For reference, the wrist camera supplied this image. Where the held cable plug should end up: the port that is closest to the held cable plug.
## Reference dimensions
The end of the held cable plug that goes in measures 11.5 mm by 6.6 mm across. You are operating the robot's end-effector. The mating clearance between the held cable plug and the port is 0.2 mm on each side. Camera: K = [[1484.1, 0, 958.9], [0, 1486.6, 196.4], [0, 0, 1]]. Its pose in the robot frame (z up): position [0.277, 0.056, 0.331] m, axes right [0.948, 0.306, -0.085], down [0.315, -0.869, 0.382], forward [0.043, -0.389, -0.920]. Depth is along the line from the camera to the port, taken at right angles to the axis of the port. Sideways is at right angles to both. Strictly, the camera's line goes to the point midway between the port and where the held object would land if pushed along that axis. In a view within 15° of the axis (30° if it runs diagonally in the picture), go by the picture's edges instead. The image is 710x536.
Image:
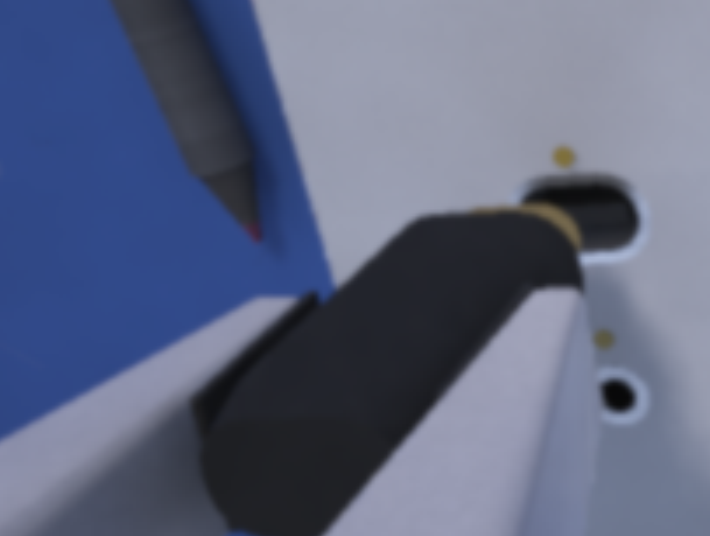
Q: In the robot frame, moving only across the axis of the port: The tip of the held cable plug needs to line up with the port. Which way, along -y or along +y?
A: -y
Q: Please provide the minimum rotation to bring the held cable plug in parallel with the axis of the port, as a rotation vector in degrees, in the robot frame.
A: [0, 0, 0]
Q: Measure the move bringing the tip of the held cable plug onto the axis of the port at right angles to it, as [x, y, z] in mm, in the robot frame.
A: [3.0, -0.7, 0.0]
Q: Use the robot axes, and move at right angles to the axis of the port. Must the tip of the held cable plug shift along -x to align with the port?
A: No
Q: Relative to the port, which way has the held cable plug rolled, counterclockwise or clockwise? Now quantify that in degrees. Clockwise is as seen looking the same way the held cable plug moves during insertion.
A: 2 degrees clockwise
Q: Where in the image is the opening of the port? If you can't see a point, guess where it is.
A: (578, 219)
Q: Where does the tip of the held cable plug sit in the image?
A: (518, 238)
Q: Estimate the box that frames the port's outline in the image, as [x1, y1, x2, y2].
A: [516, 183, 640, 254]
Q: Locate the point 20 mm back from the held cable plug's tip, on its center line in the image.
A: (423, 346)
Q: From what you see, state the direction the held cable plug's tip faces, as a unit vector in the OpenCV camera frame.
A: [0.09, -0.38, 0.92]
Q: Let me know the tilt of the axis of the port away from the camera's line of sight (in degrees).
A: 30
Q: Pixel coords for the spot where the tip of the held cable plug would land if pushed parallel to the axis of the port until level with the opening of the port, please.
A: (549, 203)
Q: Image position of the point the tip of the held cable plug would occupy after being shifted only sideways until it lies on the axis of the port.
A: (548, 255)
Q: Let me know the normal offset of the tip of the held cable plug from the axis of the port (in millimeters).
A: 3
